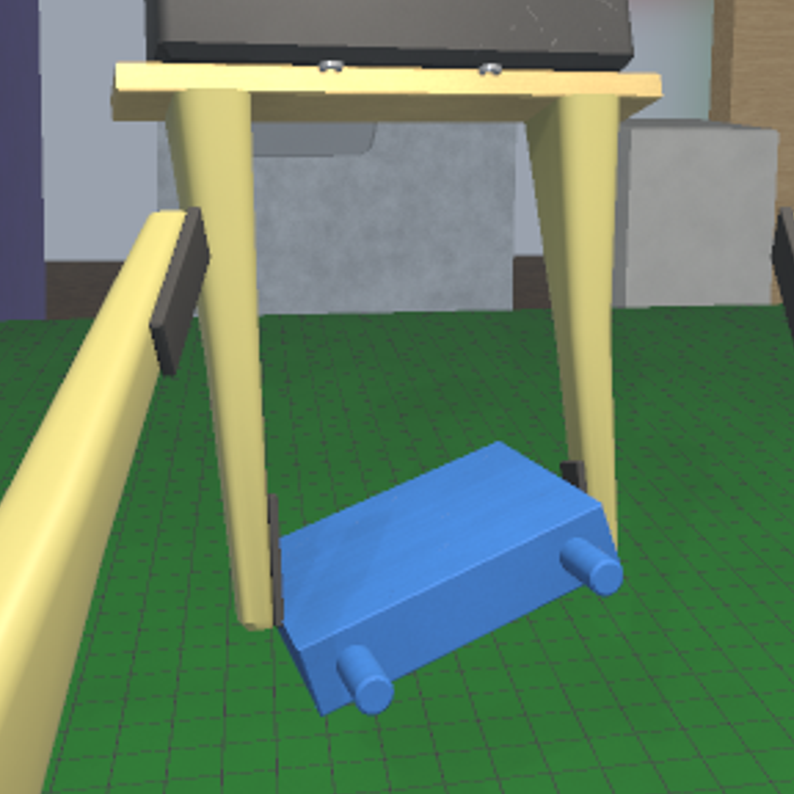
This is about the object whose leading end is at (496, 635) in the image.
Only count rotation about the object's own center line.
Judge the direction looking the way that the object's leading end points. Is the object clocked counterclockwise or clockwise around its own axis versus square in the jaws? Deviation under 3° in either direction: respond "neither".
Clockwise

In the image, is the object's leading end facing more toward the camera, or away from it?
Toward
